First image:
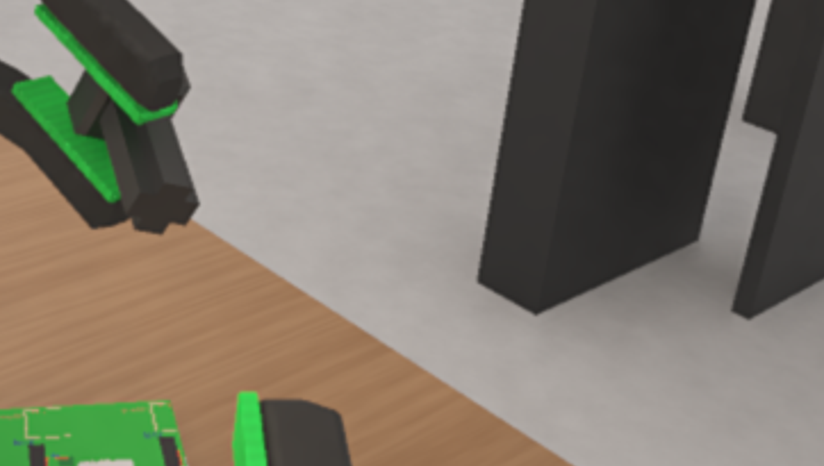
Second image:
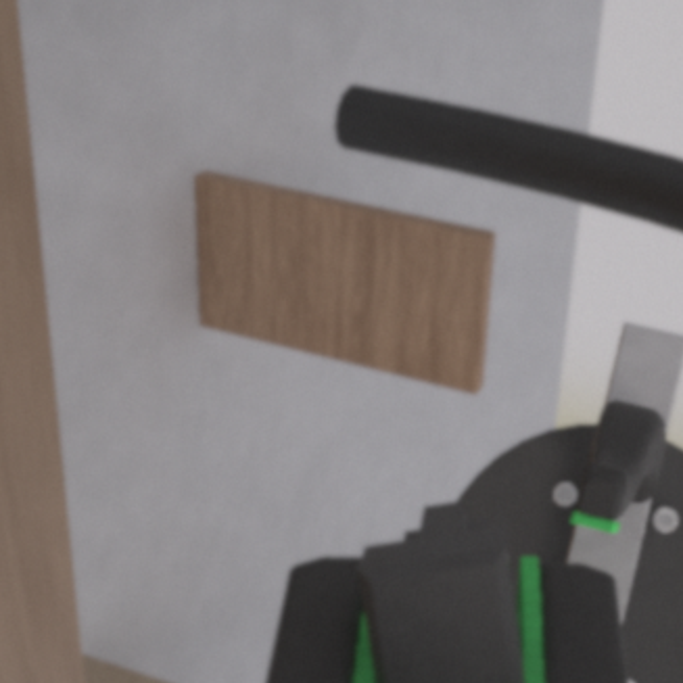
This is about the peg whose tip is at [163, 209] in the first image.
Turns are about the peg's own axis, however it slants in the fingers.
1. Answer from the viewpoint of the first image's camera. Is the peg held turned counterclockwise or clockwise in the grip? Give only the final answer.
clockwise
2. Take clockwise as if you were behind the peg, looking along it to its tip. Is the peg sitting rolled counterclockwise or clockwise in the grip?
counterclockwise
